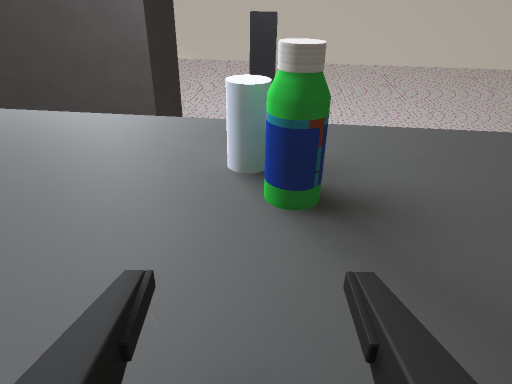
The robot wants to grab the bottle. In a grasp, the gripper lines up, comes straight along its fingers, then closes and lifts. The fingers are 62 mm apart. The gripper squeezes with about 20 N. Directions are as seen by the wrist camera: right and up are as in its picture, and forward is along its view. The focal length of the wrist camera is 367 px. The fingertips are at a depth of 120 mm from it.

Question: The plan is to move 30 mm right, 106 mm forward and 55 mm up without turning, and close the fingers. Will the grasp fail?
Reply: Yes.
